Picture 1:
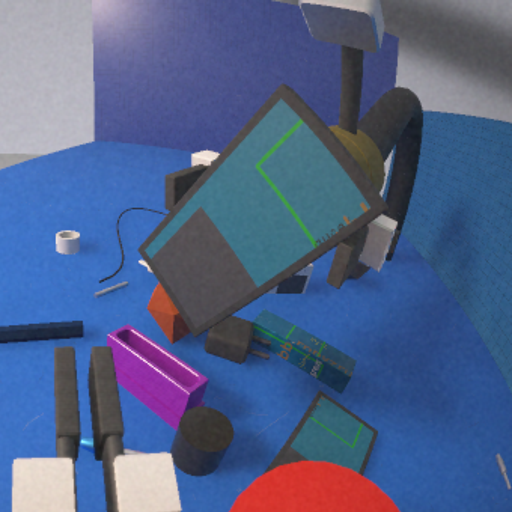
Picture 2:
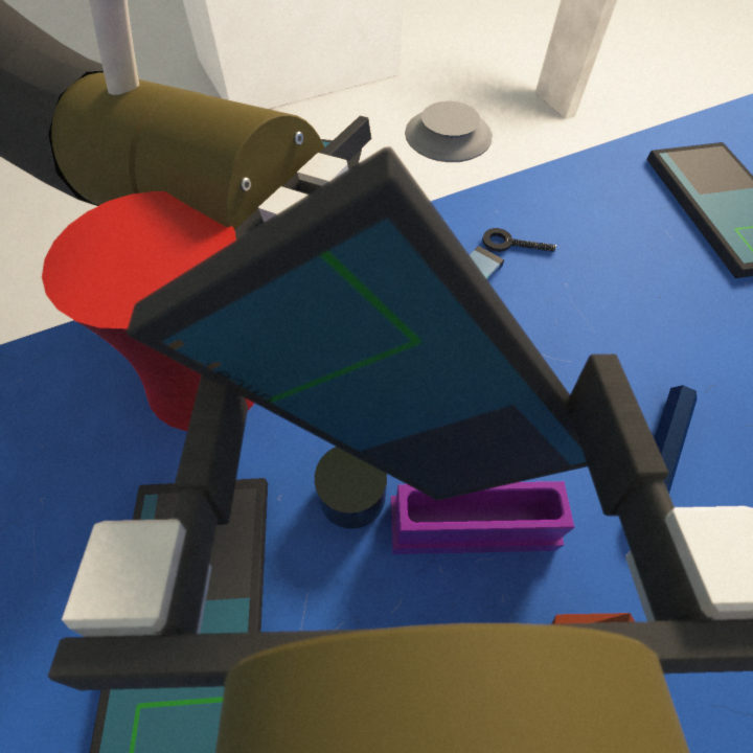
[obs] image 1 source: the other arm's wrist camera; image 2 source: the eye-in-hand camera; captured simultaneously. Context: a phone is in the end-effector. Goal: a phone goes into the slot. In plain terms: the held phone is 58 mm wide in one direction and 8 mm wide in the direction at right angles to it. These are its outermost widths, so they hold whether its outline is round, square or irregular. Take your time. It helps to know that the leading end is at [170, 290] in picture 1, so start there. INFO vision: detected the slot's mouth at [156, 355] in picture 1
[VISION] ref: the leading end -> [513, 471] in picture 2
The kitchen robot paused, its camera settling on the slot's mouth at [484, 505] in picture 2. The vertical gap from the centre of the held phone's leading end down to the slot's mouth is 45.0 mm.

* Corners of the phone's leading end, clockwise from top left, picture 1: [137, 250], [145, 247], [201, 332], [194, 337]
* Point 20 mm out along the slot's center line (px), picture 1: [161, 329]
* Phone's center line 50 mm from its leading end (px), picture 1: [228, 240]
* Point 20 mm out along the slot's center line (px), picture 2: [495, 488]
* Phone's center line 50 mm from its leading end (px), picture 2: [441, 414]
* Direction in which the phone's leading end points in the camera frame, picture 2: [0.56, 0.43, 0.71]
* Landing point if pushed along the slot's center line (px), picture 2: [486, 512]
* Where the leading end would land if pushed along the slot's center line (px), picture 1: [159, 353]
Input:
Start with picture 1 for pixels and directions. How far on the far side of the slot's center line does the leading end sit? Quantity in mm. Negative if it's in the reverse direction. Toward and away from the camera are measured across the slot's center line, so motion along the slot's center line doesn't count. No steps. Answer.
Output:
2.5
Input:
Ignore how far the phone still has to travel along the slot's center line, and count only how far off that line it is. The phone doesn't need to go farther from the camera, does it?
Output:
No, it doesn't.
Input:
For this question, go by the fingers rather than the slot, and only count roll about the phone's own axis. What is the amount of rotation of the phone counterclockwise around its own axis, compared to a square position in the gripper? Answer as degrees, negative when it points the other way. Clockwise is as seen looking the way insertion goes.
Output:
0
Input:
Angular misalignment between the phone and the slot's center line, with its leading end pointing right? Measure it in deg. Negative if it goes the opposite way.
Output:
-28
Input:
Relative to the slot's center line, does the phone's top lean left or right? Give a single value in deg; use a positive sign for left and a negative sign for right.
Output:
-28
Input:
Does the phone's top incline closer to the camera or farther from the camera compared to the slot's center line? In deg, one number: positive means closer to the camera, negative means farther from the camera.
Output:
22
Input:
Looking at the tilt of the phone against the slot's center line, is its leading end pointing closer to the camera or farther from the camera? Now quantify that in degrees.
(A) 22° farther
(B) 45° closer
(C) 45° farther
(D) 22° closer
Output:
A
